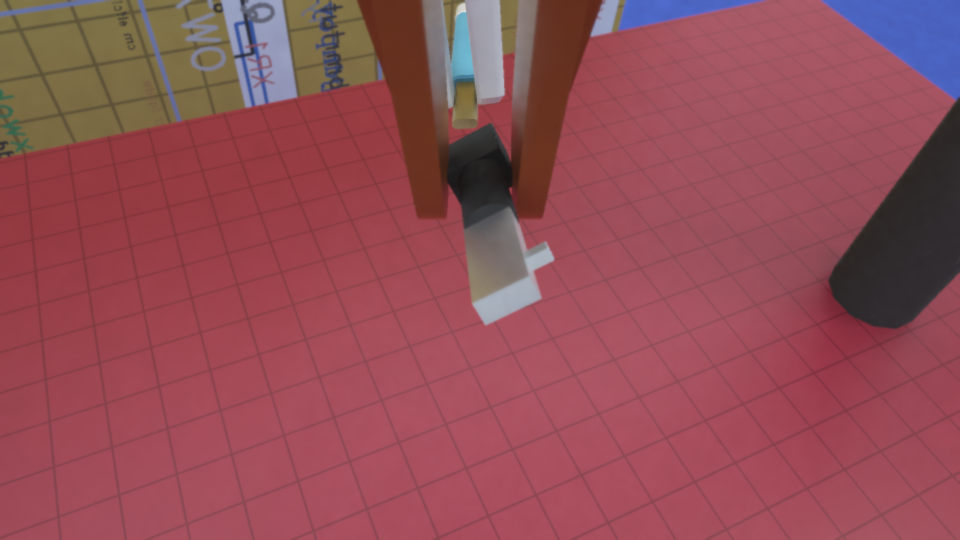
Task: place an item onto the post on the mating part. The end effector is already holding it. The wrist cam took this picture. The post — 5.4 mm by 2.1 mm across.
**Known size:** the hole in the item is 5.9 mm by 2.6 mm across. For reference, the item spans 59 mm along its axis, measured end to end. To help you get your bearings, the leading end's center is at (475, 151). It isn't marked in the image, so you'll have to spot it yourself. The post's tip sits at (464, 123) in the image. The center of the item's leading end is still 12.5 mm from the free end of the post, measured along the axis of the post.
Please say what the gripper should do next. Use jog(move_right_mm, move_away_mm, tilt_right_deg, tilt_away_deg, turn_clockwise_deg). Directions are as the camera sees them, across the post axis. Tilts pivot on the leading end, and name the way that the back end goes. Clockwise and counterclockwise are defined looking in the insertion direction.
jog(-2.3, -0.3, -4, 7, 24)
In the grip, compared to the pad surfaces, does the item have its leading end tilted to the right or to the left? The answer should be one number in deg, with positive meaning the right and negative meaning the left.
-4.0
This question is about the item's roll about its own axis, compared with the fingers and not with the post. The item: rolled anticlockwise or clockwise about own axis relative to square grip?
Anticlockwise
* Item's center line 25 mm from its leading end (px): (485, 198)
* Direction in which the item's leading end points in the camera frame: [-0.07, -0.46, 0.89]
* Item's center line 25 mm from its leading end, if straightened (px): (474, 215)
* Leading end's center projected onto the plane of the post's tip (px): (475, 125)
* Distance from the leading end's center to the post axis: 2.4 mm
